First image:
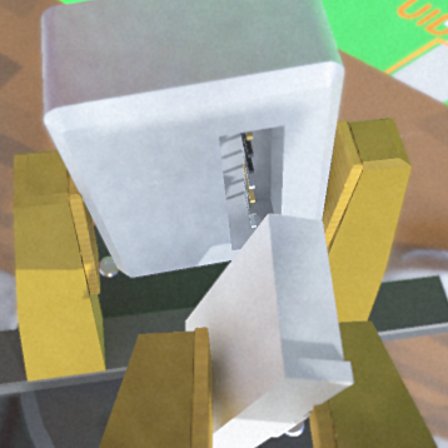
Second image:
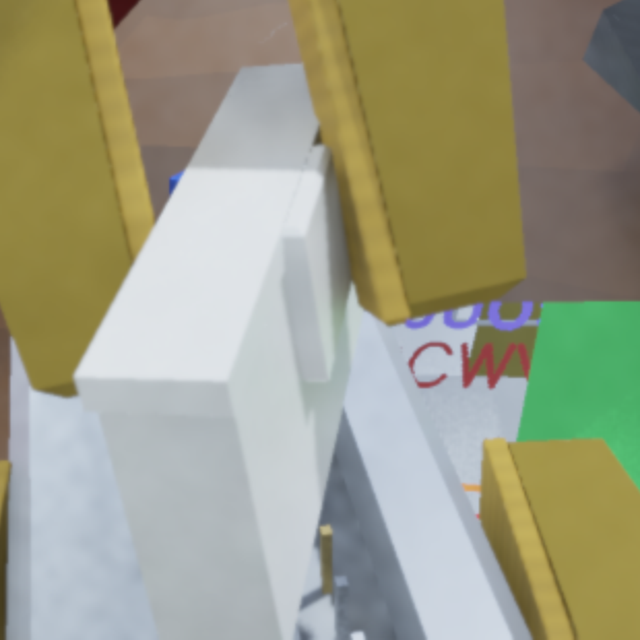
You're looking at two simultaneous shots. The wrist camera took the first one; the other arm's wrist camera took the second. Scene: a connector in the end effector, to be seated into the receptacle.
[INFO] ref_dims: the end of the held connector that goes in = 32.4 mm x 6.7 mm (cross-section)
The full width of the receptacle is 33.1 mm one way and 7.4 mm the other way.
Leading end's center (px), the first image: [245, 275]
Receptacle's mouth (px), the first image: [254, 197]
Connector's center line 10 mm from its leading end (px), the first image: [251, 351]
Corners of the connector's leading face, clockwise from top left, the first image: [267, 211], [322, 218], [229, 322], [185, 318]
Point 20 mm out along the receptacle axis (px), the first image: [287, 352]
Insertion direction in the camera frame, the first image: [-0.15, -0.82, 0.56]
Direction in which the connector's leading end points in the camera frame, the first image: [-0.03, -0.79, 0.62]
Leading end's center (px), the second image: [284, 438]
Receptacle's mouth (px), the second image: [312, 468]
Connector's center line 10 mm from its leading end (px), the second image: [259, 307]
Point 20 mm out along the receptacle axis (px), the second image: [308, 233]
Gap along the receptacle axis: 0.83 cm
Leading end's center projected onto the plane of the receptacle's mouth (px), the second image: [287, 531]
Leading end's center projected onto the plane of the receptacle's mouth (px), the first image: [234, 217]
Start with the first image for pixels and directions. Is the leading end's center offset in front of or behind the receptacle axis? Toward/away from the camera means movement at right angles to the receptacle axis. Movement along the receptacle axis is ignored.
Behind
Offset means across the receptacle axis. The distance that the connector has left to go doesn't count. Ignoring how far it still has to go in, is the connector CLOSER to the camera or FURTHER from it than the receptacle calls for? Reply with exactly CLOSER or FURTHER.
FURTHER
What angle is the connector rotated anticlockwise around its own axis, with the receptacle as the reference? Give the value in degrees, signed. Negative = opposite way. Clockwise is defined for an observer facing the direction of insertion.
-22.4
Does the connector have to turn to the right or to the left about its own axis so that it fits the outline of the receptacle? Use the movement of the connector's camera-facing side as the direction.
Left
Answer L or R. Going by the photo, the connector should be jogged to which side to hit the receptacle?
R
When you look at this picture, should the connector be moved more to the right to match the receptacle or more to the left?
right
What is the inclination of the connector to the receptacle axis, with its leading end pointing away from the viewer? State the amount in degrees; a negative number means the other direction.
+4.8
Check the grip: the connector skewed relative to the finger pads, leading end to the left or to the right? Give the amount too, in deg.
0.0 degrees
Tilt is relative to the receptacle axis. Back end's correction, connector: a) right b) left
a
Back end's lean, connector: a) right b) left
b
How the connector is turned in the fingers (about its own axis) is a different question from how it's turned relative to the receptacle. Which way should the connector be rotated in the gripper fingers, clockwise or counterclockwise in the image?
Counterclockwise
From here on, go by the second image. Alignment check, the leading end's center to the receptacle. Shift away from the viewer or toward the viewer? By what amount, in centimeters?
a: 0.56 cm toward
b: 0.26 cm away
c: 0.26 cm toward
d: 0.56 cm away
d
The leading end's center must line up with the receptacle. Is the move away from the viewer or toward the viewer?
Away
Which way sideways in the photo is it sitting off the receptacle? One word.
left
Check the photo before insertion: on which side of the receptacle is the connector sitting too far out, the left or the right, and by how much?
The left, 1.8 mm
